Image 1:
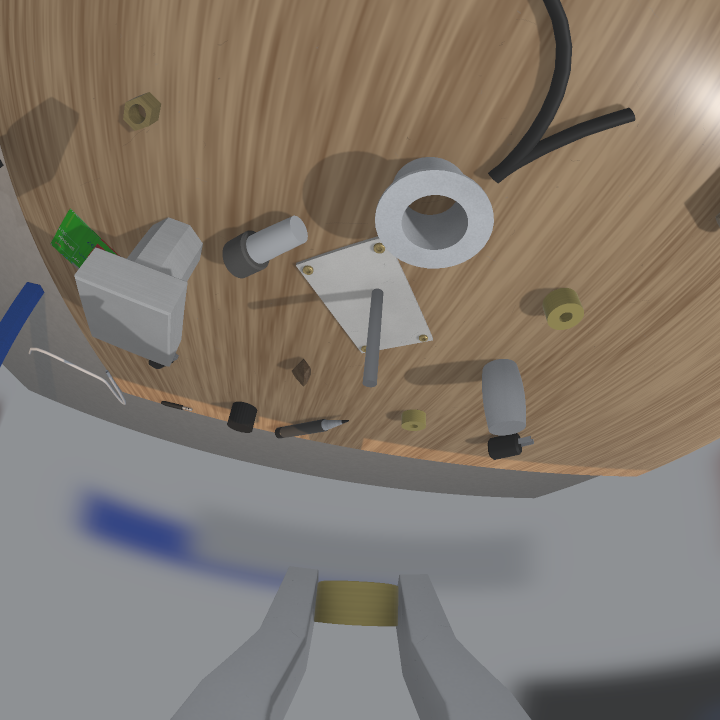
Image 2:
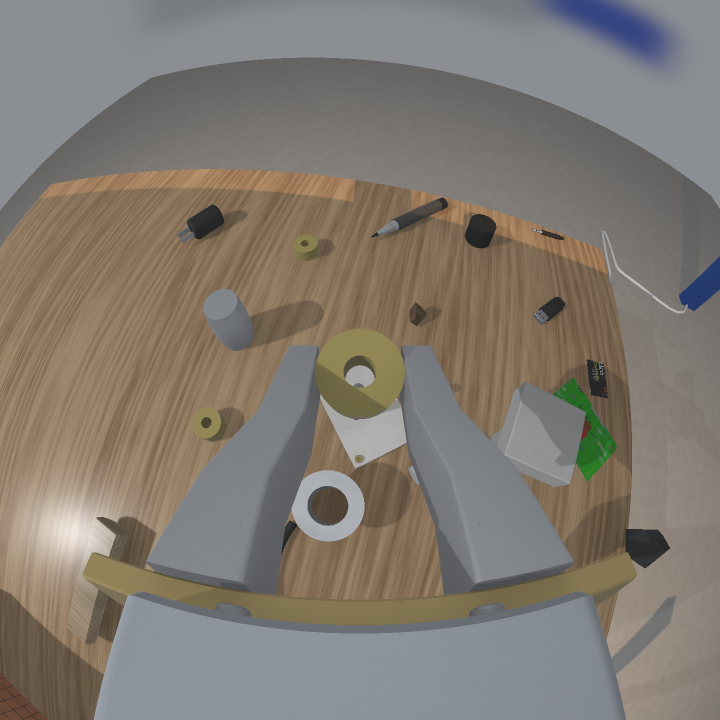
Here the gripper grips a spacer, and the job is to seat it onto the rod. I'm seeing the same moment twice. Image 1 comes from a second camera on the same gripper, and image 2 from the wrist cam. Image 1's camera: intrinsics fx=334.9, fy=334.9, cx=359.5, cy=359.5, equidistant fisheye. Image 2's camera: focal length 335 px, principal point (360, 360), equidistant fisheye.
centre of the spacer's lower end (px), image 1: (358, 585)
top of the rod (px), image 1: (369, 383)
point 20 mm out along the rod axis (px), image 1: (366, 421)
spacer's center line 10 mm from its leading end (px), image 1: (356, 615)
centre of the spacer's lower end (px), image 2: (360, 379)
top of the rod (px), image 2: (358, 388)
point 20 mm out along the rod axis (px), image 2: (359, 376)
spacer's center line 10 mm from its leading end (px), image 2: (360, 373)
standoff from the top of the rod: 90.8 mm
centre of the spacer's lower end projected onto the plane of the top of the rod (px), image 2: (355, 437)
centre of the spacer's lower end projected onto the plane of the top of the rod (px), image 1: (378, 349)
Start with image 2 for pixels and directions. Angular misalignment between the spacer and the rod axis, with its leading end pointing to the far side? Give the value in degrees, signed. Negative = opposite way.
+12
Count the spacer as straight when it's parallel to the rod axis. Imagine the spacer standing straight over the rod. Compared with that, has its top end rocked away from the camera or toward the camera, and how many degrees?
Toward the camera, 12 degrees.
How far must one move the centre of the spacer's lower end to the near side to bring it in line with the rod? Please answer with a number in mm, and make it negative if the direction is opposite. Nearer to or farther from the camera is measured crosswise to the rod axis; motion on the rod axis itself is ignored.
-30.0
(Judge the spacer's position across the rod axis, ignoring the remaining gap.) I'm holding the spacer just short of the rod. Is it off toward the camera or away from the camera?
It's off toward the camera.
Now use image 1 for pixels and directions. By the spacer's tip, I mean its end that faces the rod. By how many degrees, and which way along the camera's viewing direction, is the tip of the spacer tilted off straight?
11° away from the camera
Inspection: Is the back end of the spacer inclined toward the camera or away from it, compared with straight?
The back end is inclined 11° toward the camera.
